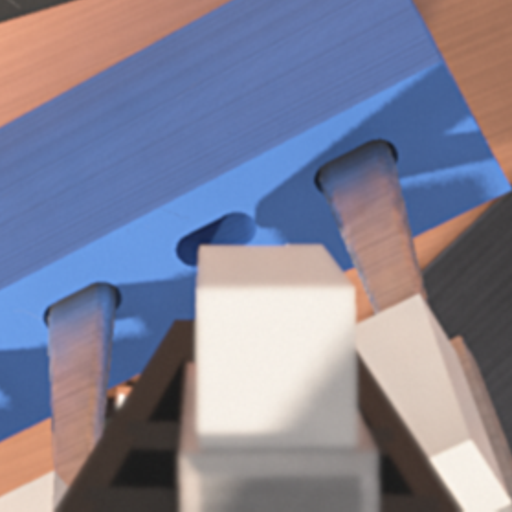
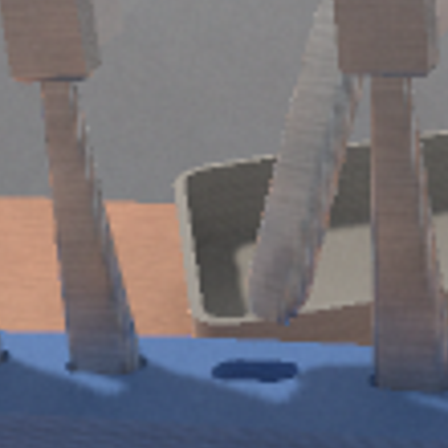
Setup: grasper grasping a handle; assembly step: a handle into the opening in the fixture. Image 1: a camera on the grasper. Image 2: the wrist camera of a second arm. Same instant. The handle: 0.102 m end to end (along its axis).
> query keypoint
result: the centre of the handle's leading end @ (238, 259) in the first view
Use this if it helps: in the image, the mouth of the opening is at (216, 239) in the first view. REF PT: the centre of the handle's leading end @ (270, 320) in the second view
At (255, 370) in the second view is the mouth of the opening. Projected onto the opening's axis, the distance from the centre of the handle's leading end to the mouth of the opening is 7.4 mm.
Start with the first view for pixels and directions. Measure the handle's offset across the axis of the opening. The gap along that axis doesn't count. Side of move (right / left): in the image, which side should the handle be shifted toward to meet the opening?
Left

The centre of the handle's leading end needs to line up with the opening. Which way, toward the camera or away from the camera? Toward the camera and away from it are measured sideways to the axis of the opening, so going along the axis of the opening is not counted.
Away

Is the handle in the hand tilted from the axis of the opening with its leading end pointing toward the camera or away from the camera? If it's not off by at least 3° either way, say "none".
Away

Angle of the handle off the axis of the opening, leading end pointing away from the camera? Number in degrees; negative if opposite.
+29

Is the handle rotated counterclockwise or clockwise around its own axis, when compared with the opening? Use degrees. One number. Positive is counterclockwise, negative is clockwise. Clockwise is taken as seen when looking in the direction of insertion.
-30

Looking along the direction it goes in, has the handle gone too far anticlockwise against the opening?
No

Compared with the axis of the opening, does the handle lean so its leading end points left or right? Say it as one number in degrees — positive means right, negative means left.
0

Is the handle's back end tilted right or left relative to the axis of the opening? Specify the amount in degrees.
0°
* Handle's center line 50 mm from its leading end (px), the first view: (250, 325)
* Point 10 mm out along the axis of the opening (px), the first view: (221, 282)
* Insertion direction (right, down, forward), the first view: [-0.05, -0.44, 0.90]
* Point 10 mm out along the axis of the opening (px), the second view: (245, 301)
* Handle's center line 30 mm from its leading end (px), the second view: (327, 94)
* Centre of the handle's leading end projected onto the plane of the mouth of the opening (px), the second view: (277, 370)
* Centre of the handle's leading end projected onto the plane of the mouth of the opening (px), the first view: (234, 228)

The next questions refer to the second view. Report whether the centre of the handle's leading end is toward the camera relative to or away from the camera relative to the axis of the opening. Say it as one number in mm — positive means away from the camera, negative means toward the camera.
-1.1

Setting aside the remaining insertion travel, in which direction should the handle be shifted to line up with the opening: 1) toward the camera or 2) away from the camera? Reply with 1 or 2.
2

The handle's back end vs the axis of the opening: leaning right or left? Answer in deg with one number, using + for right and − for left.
+21

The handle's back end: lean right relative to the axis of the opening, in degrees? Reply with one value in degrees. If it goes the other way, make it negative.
+21
